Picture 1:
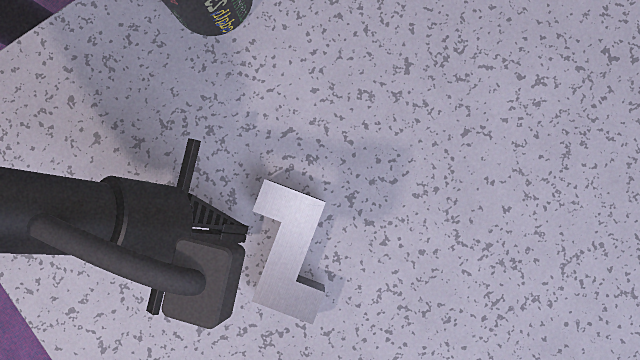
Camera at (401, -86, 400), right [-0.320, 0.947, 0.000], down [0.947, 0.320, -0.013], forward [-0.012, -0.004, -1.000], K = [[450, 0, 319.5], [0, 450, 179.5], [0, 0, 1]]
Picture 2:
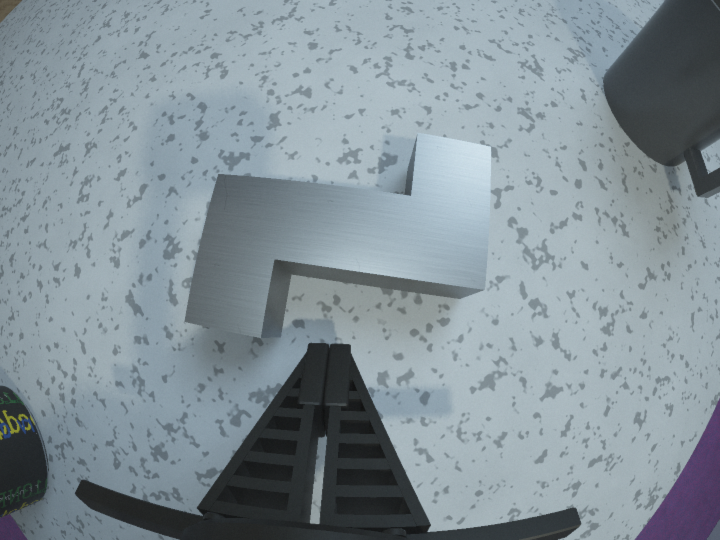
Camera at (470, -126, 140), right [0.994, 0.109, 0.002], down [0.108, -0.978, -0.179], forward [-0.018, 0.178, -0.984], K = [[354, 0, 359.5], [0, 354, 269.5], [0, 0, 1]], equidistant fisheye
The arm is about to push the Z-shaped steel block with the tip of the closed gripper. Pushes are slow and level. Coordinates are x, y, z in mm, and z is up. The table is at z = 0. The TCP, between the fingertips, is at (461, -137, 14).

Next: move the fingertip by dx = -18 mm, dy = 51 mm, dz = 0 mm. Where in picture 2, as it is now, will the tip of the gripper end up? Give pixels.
(299, 218)

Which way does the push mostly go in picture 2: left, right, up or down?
up

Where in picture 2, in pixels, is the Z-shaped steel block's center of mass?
(345, 238)

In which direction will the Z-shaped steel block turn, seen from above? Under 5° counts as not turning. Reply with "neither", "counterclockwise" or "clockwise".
clockwise

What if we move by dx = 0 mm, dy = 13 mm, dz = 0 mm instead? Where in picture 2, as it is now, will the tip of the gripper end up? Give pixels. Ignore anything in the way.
(334, 325)

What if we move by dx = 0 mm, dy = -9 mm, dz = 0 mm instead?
(327, 386)

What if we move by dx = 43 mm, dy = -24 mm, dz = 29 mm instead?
(463, 462)

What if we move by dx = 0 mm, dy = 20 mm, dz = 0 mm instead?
(336, 306)

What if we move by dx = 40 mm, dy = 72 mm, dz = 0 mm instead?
(454, 185)
